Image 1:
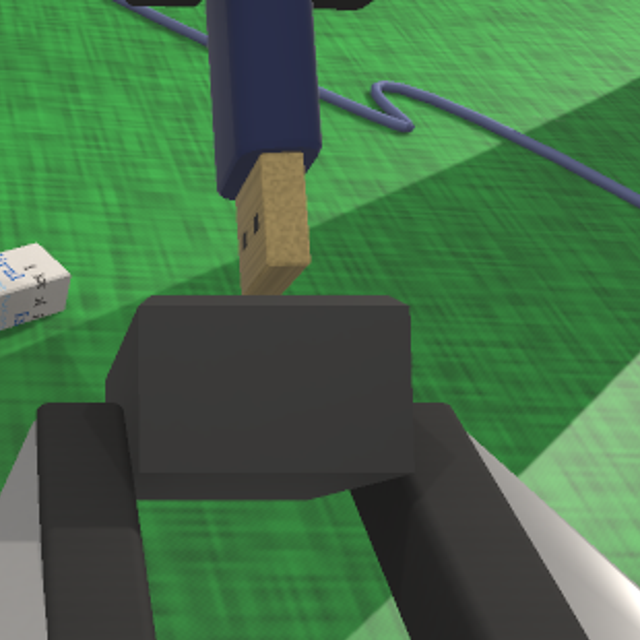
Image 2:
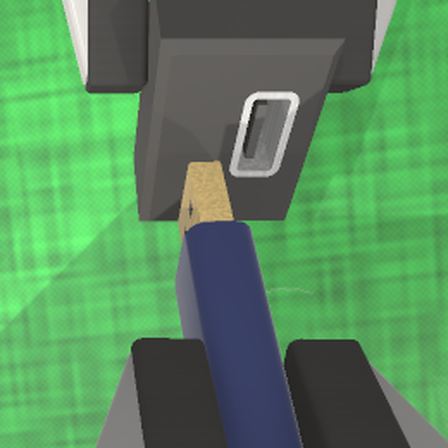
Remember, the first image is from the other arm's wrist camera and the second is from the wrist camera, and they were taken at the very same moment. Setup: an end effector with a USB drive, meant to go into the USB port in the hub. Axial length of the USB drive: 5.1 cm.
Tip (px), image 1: x=274, y=282
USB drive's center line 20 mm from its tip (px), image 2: x=220, y=302
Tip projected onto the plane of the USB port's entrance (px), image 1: x=275, y=341
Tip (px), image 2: x=198, y=192
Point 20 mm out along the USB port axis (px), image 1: x=194, y=142
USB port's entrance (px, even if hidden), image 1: x=196, y=331
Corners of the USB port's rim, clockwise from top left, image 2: x=253, y=98, x=292, y=98, x=271, y=170, x=236, y=170
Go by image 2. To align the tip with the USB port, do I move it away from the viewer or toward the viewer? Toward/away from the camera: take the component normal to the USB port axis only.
Toward
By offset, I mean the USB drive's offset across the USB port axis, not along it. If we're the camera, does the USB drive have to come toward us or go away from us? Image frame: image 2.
toward us
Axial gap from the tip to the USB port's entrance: 6.5 mm
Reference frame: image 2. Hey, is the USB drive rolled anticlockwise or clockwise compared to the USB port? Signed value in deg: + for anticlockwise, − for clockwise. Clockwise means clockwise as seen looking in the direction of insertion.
0
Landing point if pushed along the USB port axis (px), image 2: x=193, y=161
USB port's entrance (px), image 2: x=262, y=136
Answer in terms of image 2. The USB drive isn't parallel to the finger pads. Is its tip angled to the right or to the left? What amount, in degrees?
4° left
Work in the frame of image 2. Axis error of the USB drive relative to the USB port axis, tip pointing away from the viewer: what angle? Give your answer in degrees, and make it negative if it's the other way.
-1
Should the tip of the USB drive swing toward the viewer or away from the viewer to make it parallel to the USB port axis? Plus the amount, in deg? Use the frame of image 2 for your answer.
1° away
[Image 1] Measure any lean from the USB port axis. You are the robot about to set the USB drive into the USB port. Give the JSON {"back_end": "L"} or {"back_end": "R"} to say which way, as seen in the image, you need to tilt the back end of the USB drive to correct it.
{"back_end": "R"}
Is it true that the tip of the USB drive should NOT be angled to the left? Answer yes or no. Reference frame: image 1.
no
